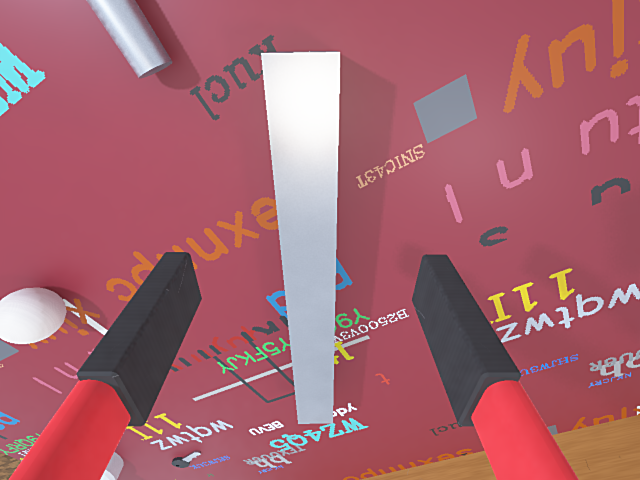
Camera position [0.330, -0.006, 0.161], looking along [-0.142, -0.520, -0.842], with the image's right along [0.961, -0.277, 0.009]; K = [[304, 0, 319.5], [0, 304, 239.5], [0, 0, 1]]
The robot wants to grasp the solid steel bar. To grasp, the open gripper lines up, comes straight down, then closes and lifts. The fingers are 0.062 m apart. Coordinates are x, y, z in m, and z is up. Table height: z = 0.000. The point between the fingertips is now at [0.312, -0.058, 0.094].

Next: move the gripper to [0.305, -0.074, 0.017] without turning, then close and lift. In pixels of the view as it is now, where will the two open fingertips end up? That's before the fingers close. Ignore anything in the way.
[249, 208] and [366, 209]

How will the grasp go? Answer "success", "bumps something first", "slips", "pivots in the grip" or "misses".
pivots in the grip

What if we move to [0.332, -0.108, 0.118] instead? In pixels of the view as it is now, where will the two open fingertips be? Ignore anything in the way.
[315, 444] and [526, 443]

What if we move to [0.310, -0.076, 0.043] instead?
[248, 235] and [384, 236]

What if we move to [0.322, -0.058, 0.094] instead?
[230, 268] and [452, 270]

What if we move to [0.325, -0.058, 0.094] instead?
[239, 268] and [462, 270]
